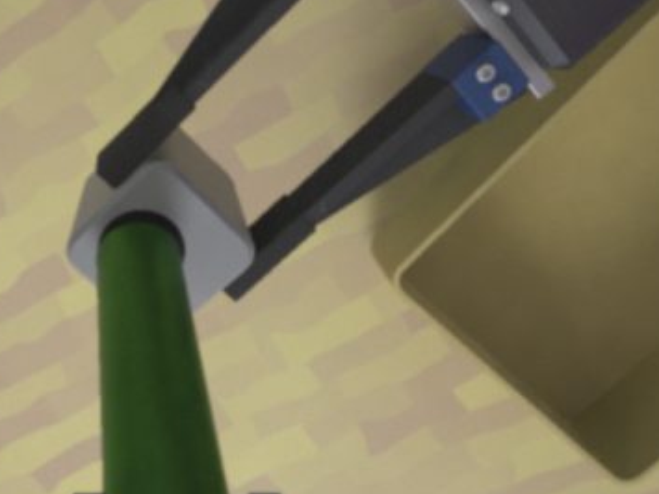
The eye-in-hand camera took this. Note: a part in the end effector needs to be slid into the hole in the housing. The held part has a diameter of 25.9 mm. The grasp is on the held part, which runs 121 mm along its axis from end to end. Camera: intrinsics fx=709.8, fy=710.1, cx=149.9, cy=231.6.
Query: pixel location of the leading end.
(138, 258)
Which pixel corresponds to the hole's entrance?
(141, 250)
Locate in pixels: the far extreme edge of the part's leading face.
(135, 292)
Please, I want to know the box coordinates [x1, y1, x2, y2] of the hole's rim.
[97, 209, 185, 289]
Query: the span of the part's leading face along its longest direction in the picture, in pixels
84
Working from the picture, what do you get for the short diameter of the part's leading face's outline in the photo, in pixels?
69
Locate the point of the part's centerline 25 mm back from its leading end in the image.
(144, 310)
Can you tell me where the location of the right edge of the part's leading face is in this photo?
(179, 258)
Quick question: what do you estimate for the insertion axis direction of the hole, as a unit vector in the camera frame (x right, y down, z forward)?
[0.01, -0.39, 0.92]
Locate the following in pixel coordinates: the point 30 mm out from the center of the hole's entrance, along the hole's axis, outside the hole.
(139, 296)
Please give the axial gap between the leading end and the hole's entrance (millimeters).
3
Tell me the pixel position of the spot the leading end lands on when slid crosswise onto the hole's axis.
(141, 254)
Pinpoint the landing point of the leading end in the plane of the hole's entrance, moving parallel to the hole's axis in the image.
(138, 255)
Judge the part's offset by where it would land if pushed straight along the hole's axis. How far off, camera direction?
2 mm too far from the camera.
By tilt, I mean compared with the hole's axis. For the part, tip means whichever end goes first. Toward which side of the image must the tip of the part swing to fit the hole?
Right
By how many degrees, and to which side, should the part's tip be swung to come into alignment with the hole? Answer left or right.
5.6 degrees, right
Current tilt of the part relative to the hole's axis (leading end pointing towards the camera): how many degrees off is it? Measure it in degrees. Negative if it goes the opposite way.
9.8
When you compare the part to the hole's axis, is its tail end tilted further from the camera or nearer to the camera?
further
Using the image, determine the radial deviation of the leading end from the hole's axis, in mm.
2
